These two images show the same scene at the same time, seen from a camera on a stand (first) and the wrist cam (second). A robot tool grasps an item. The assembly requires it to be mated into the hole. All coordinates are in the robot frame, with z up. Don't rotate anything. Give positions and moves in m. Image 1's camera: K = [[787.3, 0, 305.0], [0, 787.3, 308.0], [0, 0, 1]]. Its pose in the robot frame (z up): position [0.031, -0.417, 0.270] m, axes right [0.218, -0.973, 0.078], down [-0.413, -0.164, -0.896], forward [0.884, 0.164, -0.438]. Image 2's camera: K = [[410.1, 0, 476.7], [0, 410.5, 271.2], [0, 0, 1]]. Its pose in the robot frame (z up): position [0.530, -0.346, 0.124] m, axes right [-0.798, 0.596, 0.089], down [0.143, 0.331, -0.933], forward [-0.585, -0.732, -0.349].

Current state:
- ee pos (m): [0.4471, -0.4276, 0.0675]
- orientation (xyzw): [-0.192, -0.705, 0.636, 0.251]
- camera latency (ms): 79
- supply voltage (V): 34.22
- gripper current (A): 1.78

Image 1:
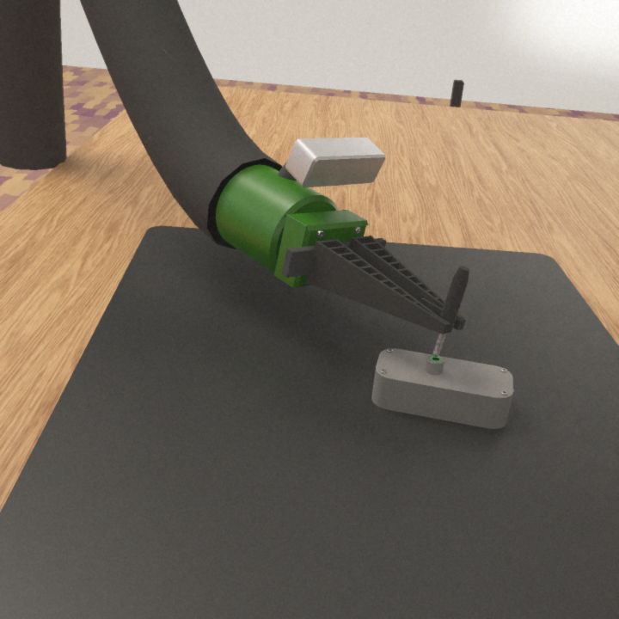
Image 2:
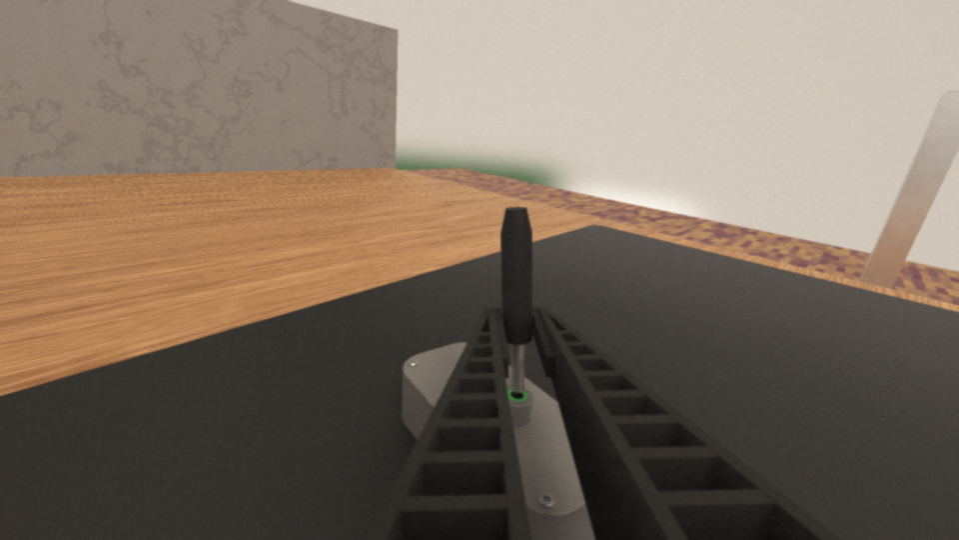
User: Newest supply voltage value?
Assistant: 34.22 V
